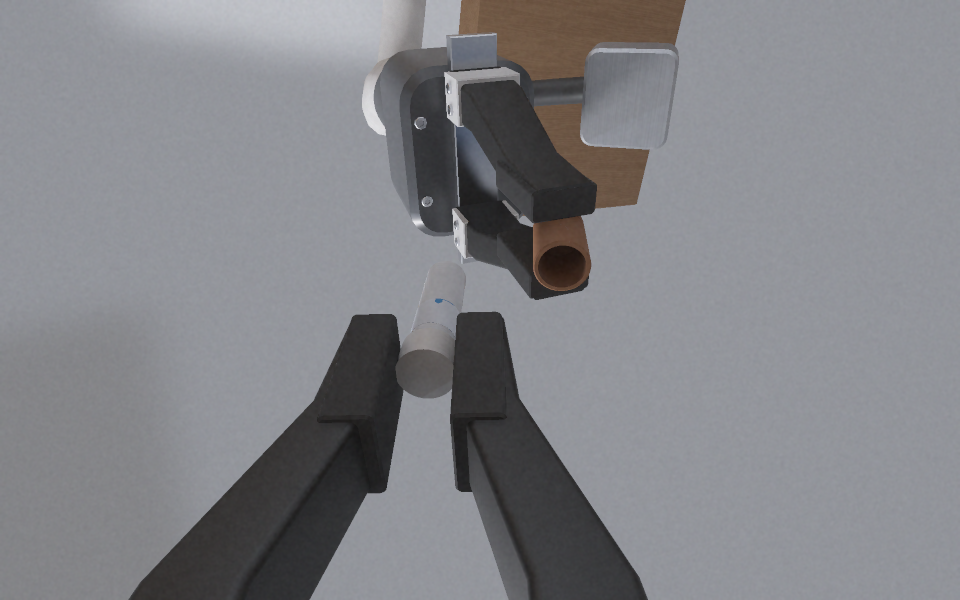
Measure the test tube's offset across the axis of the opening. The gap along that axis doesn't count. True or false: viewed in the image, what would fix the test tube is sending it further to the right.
True
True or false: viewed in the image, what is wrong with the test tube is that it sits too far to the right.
False
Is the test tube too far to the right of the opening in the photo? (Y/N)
N
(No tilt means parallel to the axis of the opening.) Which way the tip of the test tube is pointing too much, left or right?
It points too much to the left.
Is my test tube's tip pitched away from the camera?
Yes.
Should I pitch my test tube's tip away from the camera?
No.
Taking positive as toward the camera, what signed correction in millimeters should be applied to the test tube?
+4.7 mm
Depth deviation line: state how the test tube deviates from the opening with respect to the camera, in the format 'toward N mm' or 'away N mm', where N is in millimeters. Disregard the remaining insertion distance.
away 4.7 mm
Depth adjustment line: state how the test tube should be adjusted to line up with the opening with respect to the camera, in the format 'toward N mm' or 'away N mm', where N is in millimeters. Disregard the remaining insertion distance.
toward 4.7 mm
